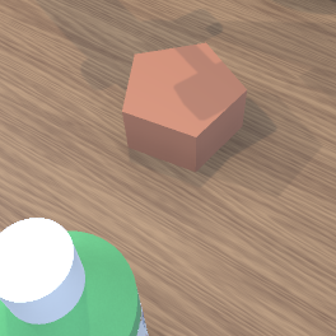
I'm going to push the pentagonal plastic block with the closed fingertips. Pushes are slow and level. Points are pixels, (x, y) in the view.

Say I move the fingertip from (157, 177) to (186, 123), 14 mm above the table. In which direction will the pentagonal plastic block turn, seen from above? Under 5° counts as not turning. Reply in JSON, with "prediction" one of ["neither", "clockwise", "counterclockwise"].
{"prediction": "counterclockwise"}

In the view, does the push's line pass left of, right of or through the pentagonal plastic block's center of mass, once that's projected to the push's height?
Right of it

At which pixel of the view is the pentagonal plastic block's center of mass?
(181, 104)

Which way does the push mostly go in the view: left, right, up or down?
up
